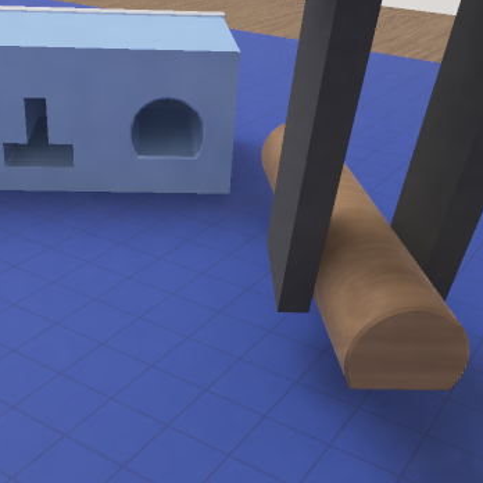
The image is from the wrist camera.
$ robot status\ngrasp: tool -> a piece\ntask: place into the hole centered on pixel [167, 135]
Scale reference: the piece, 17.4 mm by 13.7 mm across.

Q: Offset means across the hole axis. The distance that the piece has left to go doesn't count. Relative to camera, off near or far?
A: Far

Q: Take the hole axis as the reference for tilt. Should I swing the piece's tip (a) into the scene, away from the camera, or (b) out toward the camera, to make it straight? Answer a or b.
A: b

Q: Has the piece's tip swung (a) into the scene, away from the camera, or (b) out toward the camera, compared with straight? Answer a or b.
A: a

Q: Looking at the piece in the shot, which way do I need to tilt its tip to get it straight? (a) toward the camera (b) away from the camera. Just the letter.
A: a

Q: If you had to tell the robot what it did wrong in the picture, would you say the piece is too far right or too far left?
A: I'd say it's too far right.

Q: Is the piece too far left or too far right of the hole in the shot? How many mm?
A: Right, 30.0 mm
